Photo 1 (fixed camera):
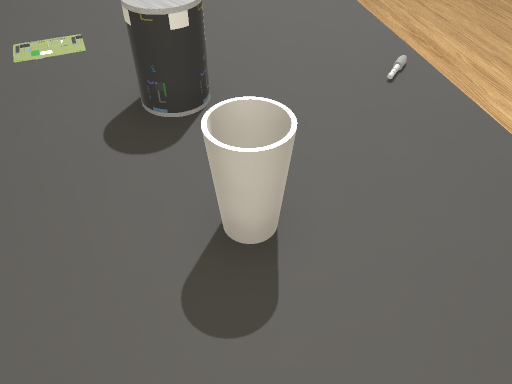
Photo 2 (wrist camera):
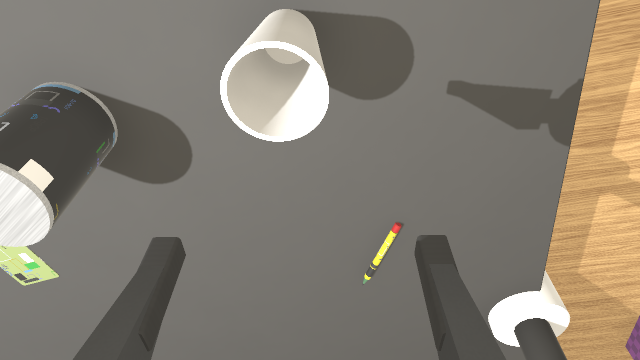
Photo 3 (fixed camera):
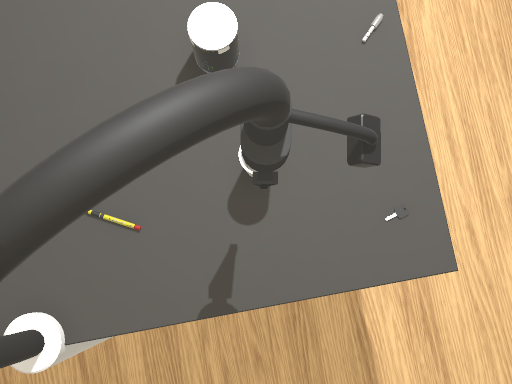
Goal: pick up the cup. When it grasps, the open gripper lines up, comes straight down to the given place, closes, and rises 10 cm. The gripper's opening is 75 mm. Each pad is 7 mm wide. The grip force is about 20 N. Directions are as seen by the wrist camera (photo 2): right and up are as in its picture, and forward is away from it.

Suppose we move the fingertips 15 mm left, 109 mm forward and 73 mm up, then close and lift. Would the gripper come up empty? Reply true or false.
false

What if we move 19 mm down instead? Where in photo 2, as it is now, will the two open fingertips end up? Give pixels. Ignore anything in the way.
(183, 304) and (415, 303)

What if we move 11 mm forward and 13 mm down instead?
(193, 278) and (408, 277)
